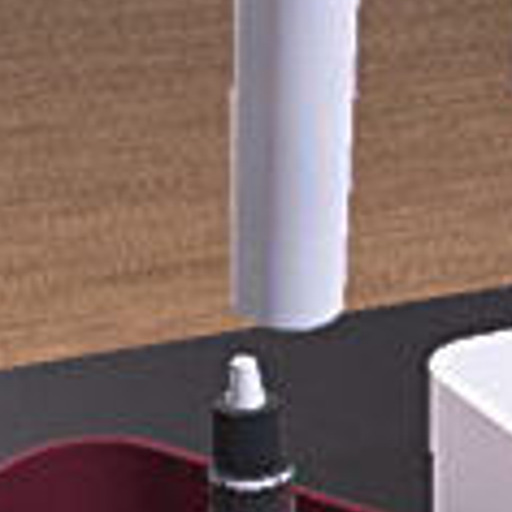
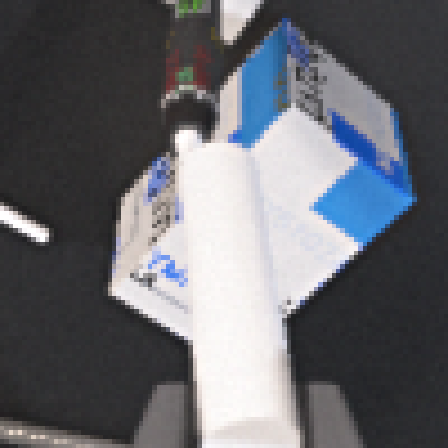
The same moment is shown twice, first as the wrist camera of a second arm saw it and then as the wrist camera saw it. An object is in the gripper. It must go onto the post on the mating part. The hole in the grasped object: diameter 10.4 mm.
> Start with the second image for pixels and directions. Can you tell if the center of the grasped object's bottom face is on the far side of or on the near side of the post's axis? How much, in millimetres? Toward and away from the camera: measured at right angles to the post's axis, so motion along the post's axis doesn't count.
Near side, 1.8 mm

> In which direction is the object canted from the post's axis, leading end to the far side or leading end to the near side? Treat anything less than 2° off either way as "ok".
Near side

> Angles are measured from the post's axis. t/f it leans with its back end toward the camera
false

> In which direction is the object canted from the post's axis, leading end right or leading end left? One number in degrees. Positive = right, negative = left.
-6
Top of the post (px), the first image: (243, 361)
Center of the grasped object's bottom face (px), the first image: (287, 302)
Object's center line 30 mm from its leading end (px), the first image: (293, 66)
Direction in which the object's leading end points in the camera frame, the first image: [-0.10, 0.74, 0.67]
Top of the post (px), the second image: (187, 157)
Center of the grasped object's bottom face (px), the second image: (218, 173)
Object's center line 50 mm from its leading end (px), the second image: (248, 417)
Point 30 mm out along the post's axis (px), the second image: (179, 263)
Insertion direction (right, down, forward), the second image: [-0.02, -0.70, 0.71]
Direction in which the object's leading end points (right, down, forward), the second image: [-0.11, -0.79, 0.60]
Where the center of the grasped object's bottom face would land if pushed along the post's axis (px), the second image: (219, 149)
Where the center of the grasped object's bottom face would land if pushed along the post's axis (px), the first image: (290, 358)
